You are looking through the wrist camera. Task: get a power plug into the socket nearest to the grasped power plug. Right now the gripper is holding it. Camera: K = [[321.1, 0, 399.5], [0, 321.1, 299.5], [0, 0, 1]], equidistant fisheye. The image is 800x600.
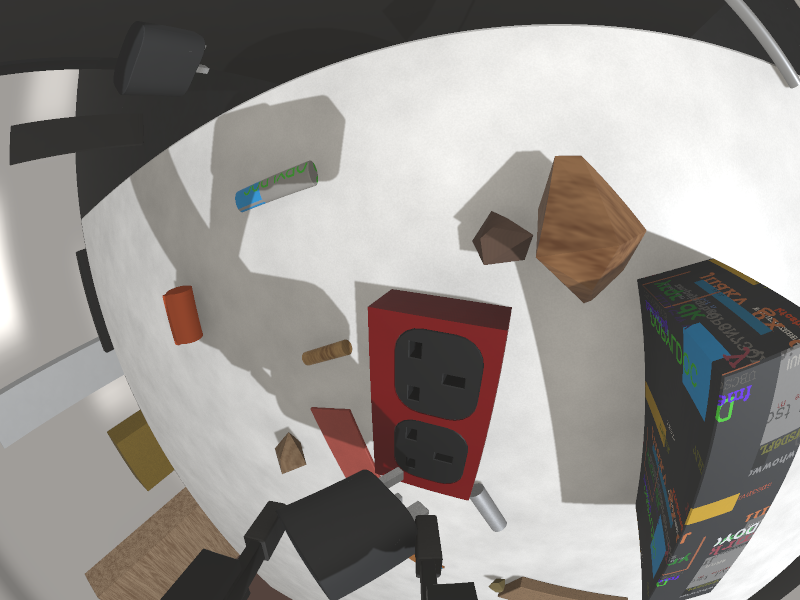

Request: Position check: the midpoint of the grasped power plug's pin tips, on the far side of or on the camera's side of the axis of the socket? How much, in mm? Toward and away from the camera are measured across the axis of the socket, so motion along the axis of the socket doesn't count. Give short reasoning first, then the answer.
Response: Tip at [413, 497], socket at [428, 454]
Gap along the axis ≈ 19.4 mm
Pushed straight in, it lands at [426, 470]
Its miss has a component of 15.0 px away from the camera
Scale that way ≈ 1.2 px/mm
Offset = 15.0 / 1.2 = 12.5 mm
Answer: 12.5 mm to the far side
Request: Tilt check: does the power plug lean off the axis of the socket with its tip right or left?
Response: right
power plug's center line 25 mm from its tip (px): [370, 523]
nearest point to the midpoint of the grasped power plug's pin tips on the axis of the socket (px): [414, 483]
